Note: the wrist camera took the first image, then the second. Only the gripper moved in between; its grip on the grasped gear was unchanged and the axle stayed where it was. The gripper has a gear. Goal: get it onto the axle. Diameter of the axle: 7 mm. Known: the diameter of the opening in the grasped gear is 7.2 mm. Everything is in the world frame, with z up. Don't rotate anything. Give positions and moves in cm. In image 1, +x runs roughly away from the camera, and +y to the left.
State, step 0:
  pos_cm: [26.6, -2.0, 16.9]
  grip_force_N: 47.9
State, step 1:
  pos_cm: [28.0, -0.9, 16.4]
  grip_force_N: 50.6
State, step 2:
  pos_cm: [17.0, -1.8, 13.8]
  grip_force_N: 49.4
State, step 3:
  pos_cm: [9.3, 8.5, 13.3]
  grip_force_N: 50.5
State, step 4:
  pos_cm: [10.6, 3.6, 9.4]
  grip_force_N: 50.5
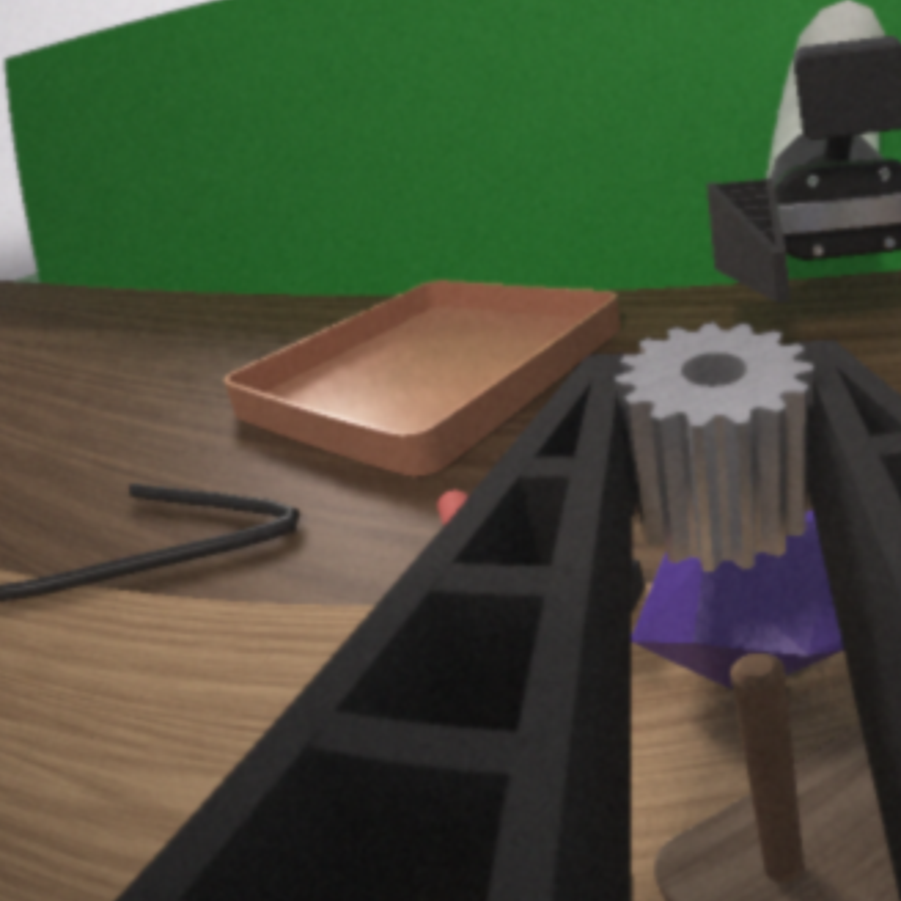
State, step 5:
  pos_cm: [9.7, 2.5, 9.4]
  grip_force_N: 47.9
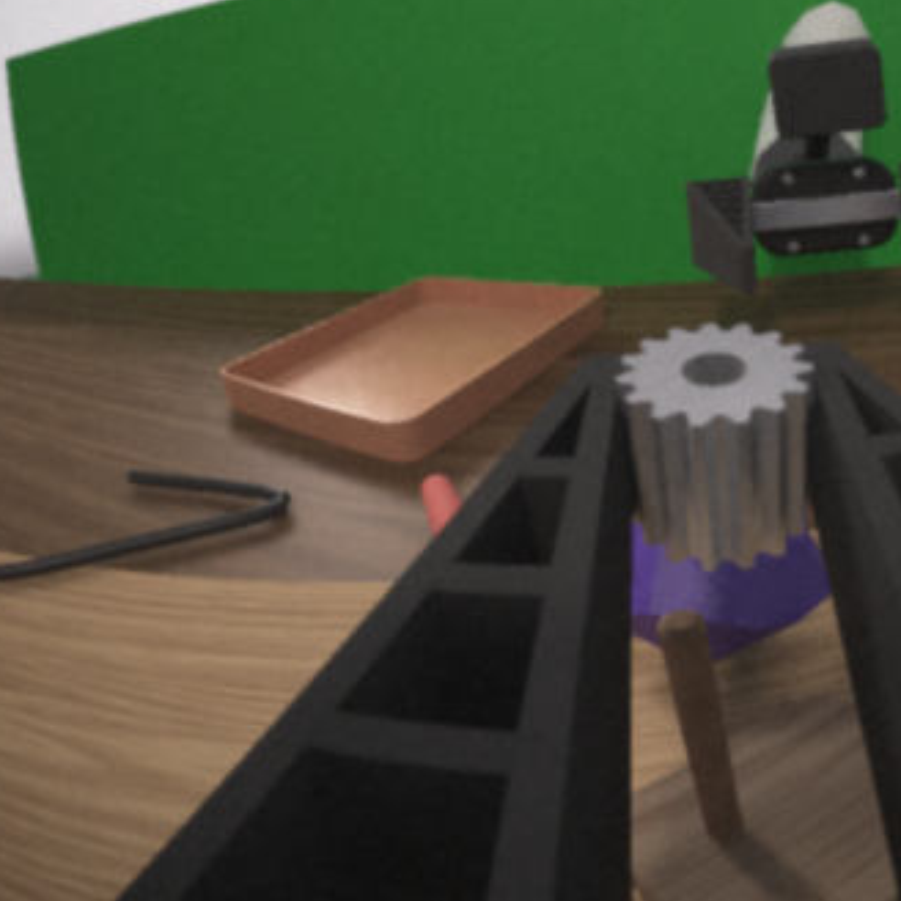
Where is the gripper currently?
[9.7, 2.5, 9.4]

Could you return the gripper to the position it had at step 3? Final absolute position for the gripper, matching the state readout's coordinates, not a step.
[9.3, 8.5, 13.3]
